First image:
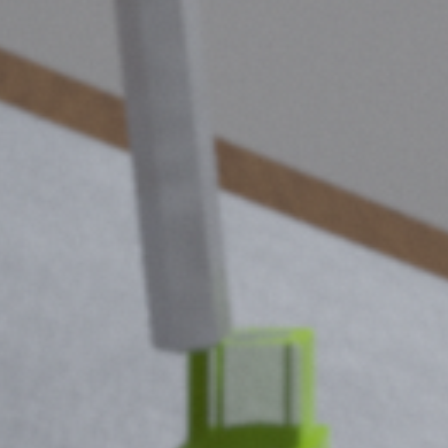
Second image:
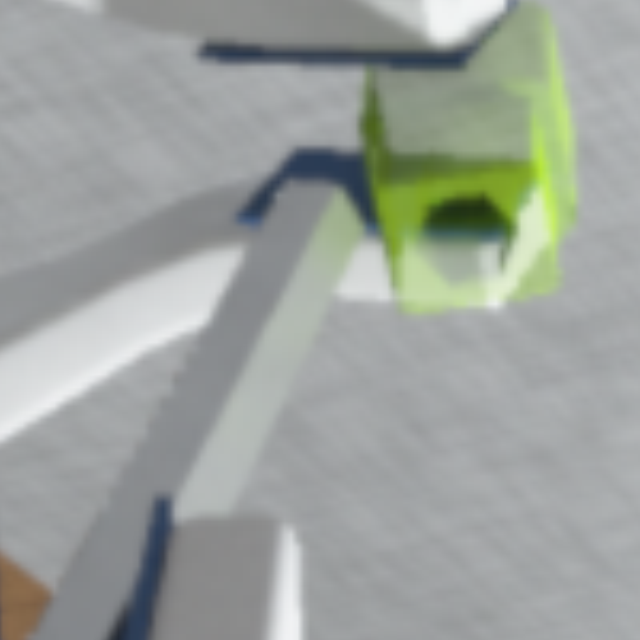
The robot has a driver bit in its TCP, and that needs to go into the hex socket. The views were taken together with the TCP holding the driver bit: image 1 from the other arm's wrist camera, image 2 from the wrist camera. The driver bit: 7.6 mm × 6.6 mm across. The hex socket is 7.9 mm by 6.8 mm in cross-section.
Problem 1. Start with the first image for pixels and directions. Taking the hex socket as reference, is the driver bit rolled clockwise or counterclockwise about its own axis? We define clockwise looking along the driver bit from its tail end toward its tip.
clockwise
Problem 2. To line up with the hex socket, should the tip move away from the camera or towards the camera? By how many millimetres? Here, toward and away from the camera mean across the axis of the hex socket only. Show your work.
The first image: tip at [193, 343], hex socket at [253, 335]
The second image: tip at [315, 221], hex socket at [465, 240]
Let g be the gap along the axis, d the offset away from the first image's camera, and s the offset to the right in the first image
s ≈ -5.7 mm
In the first image it looks -0.5 mm out along the axis: 0.99 g + 0.13 d = -0.5
In the second image it looks -10.9 mm across the axis (right is positive): 0.92 d + 0.4 s = -10.9
Solving: g = 0.7 mm, d = -9.4 mm
Final answer: away, 9.4 mm
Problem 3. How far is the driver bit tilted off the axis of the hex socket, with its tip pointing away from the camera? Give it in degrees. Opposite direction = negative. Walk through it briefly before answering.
If it were straight, the driver bit would be seen about 83° from end-on
It's seen about 75° from end-on
Its tail end leans 83 - 75 = 8° towards the camera, so its tip points away from the camera
Final answer: +8
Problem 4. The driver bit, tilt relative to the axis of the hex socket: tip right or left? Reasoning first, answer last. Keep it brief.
Tip at [193, 343]
30 mm back along its center line: [158, 23]
If it were straight, that would be at [194, 22]
The difference has a component of 34.5 px left
At about 10.86 px/mm, that's 34.5 / 10.86 = 3.2 mm
Its tail end leans asin(3.2 / 30) = 6° that way, so its tip points right
Final answer: right
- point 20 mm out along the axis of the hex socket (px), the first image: [253, 135]
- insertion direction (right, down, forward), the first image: [0.02, 0.99, -0.13]
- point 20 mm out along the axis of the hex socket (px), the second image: [460, 401]
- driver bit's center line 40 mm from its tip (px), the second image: [147, 546]
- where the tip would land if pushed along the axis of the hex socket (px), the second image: [316, 216]
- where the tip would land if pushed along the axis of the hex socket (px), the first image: [193, 351]
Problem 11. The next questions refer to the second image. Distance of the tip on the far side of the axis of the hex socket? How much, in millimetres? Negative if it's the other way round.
-0.9
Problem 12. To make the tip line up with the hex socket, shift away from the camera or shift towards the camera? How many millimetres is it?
away, 0.9 mm
